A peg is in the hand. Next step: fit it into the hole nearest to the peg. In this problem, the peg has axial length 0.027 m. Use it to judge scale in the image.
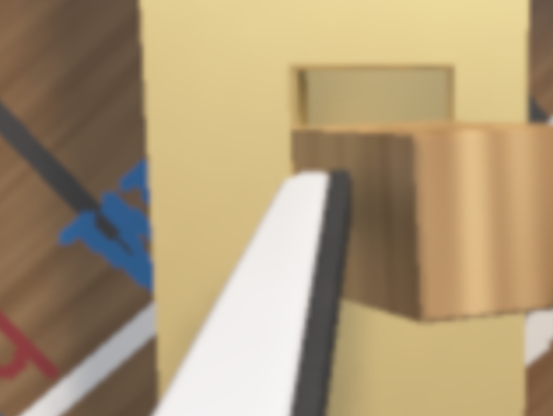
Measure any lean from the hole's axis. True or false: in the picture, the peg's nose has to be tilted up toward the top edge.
True

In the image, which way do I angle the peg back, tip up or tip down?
Tip up

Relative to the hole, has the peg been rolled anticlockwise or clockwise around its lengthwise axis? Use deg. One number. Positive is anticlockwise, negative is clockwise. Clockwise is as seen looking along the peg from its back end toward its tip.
0.0

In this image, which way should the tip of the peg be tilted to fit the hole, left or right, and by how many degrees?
Right, 23.8 degrees

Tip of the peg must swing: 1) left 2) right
2

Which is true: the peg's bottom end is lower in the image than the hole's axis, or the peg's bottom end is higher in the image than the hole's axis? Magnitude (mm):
lower, 1.8 mm

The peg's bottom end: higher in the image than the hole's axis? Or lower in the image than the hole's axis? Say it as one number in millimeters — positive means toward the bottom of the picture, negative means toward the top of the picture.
+1.8

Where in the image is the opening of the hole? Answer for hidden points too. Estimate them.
[372, 145]

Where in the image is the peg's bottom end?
[365, 201]

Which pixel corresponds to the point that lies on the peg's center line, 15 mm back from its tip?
[436, 212]

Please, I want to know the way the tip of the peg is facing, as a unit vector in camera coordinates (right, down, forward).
[-0.40, -0.04, 0.91]

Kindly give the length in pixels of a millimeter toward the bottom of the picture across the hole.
10.9

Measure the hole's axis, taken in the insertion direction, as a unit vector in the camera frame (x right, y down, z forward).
[0.00, -0.26, 0.97]

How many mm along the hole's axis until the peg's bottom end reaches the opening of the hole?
Hard to tell from nearly end-on: roughly 1 to 18 mm. A side view would settle it.

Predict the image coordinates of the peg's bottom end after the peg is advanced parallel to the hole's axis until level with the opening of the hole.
[373, 164]

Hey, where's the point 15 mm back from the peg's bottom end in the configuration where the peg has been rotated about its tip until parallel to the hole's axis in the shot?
[354, 256]
